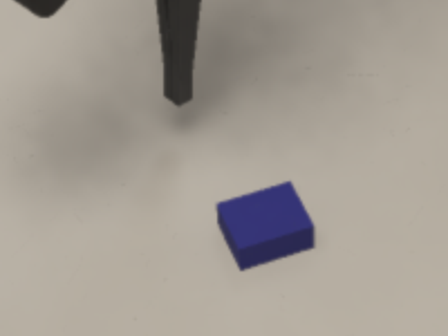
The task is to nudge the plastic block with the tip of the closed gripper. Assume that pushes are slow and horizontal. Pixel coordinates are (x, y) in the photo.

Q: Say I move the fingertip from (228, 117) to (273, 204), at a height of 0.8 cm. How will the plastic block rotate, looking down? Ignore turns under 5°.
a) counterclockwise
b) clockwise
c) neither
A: b
